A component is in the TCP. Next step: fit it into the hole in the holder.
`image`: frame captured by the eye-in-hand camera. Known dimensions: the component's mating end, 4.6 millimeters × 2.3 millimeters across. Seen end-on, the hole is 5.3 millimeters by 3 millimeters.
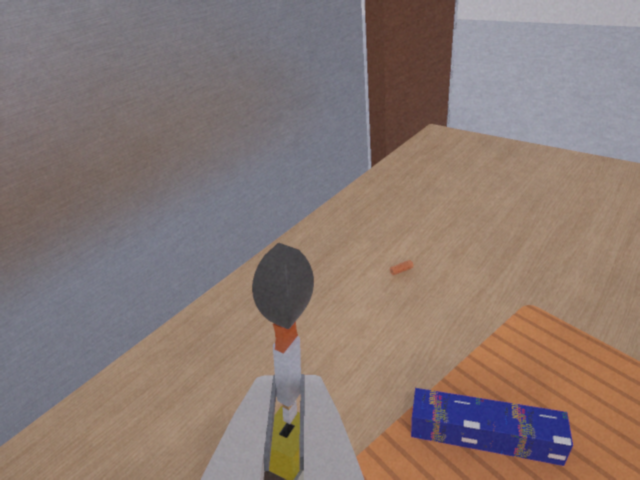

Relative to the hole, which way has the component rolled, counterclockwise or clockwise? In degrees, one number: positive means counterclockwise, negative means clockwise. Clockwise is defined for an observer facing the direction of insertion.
-2

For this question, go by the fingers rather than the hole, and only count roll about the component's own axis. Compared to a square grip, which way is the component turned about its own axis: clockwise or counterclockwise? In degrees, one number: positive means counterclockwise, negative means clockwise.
-31

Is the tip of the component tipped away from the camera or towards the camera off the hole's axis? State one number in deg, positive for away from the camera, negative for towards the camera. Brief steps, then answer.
If it were straight, the component would be seen about 39° from end-on
It's seen about 33° from end-on
Its tail end leans 39 - 33 = 6° towards the camera, so its tip points away from the camera
Answer: +6

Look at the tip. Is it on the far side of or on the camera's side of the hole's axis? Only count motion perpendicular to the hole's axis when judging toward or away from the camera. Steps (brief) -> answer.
Tip at [290, 418], hole at [286, 430]
Gap along the axis ≈ 8.6 mm
Pushed straight in, it lands at [291, 435]
Its miss has a component of 6.0 px towards the camera
Scale that way ≈ 2.53 px/mm
Offset = 6.0 / 2.53 = 2.4 mm
Answer: camera's side

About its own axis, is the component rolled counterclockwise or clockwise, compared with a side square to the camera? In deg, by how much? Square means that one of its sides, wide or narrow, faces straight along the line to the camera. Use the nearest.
clockwise, 35 degrees

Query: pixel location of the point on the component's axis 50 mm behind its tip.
[284, 307]

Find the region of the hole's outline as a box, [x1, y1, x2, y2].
[279, 422, 294, 437]

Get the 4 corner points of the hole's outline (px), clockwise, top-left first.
[287, 422], [294, 425], [286, 437], [279, 434]

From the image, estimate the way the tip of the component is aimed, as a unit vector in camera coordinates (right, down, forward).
[0.00, 0.81, 0.59]

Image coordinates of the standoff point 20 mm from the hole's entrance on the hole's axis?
[283, 388]

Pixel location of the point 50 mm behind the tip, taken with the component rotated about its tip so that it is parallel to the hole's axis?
[280, 294]
